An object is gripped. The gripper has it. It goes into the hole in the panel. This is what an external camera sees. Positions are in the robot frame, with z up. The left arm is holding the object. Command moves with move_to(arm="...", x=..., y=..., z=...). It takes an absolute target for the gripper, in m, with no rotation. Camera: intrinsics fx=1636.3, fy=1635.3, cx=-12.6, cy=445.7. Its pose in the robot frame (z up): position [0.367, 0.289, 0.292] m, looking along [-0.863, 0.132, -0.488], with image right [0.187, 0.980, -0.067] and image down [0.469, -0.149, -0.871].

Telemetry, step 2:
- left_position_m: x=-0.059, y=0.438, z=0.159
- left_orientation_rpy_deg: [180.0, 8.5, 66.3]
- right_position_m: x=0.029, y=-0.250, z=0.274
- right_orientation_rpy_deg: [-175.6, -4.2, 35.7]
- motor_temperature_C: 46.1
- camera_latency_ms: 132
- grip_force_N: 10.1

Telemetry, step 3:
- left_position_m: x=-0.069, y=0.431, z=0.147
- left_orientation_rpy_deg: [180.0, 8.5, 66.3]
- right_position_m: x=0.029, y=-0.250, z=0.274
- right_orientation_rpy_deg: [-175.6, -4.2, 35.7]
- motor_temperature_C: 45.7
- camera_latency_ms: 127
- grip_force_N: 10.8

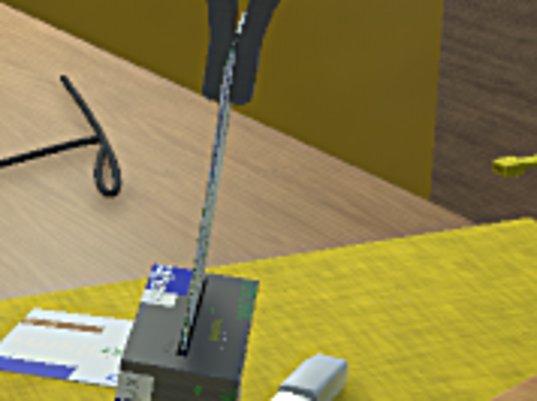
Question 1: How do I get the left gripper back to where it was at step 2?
move_to(arm="left", x=-0.059, y=0.438, z=0.159)
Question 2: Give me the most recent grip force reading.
10.8 N
